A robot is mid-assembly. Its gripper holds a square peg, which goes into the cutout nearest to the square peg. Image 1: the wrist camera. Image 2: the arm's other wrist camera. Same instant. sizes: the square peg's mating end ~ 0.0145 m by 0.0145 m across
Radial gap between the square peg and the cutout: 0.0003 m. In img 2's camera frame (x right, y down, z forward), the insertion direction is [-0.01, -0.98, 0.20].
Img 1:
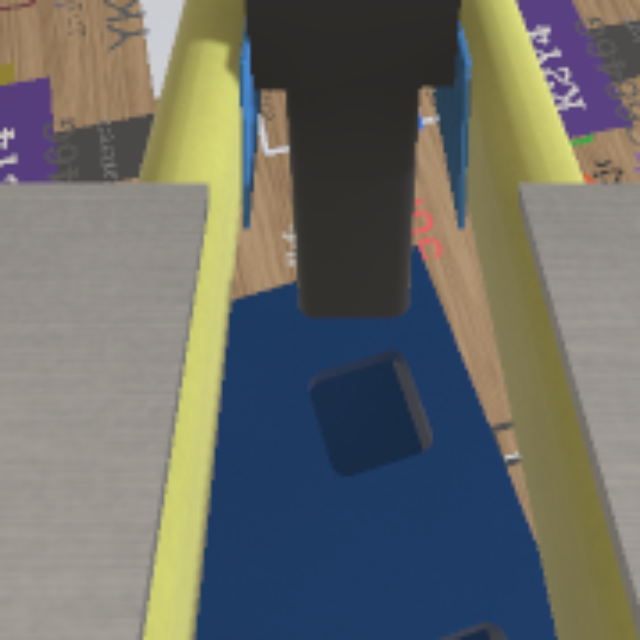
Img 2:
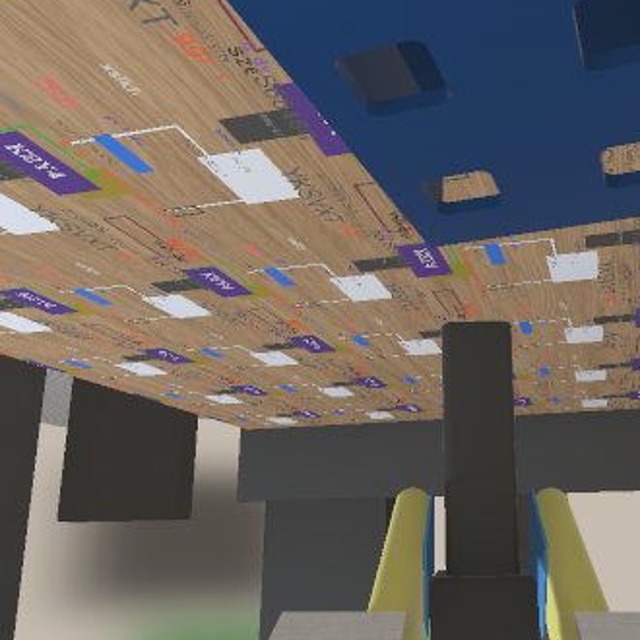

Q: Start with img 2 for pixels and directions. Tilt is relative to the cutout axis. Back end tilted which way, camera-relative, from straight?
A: Away from the camera.

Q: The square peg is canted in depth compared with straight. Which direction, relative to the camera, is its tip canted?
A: Toward the camera

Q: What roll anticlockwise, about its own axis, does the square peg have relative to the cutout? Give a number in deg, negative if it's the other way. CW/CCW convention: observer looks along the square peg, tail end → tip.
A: -17.1

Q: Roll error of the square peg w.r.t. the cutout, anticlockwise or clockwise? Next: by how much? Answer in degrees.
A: Clockwise, 17.1°

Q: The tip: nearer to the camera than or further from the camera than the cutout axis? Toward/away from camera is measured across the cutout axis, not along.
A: Further

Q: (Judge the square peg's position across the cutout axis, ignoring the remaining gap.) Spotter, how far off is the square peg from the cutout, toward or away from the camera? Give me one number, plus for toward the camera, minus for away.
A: -7.5 mm

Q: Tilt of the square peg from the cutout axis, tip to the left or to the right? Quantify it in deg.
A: Left, 0.6°
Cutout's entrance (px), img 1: x=369, y=411
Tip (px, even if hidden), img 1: x=353, y=268
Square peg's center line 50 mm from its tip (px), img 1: x=351, y=22
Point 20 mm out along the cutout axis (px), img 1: x=372, y=349
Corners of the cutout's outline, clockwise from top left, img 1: x=304, y=376, x=401, y=346, x=437, y=447, x=335, y=481
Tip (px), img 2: x=475, y=330
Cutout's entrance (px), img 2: x=463, y=194
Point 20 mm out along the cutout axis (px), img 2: x=464, y=283
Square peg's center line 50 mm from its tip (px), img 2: x=482, y=569
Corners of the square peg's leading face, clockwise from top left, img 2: x=443, y=322, x=509, y=320, x=505, y=338, x=445, y=339
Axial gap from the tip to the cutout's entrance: 27.9 mm
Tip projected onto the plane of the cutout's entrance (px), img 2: x=474, y=211
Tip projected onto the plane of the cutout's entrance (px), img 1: x=351, y=360
